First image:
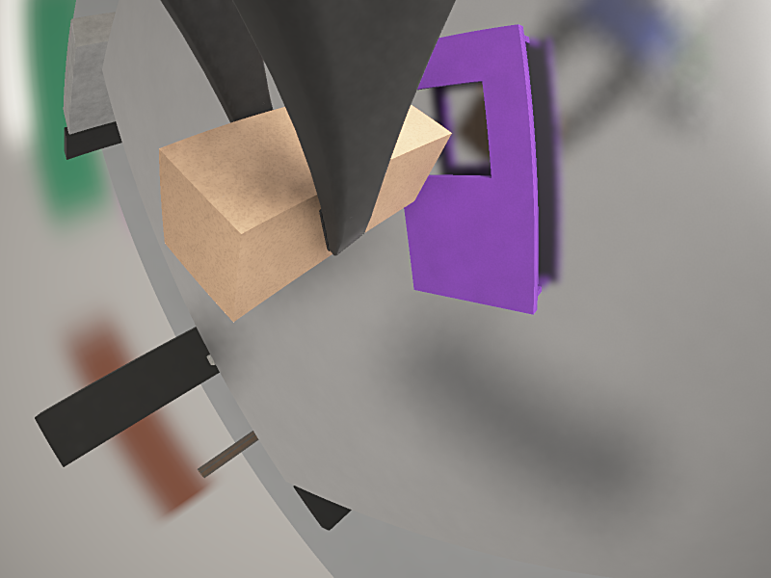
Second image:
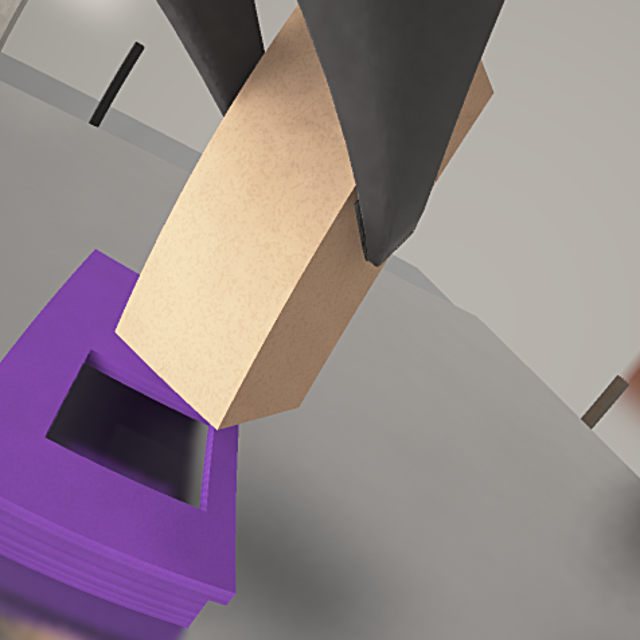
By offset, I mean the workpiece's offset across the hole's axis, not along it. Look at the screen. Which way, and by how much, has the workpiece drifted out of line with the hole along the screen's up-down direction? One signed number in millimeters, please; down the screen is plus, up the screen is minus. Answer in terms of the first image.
+1.4 mm
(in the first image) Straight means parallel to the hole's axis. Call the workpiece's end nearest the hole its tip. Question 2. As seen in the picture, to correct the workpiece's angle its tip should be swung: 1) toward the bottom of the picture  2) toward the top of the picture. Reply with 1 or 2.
1
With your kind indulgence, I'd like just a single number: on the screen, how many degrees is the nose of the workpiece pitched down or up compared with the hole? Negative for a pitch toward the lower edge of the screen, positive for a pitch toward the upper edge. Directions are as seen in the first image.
+6°
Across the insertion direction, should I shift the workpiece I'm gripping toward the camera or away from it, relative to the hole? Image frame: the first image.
I should shift it toward the camera.
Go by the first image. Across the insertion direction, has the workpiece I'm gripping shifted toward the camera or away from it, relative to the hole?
It has shifted away from the camera.
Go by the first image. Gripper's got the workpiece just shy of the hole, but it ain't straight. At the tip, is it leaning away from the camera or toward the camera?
Away
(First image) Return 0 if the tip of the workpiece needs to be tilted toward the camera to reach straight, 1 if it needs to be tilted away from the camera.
0
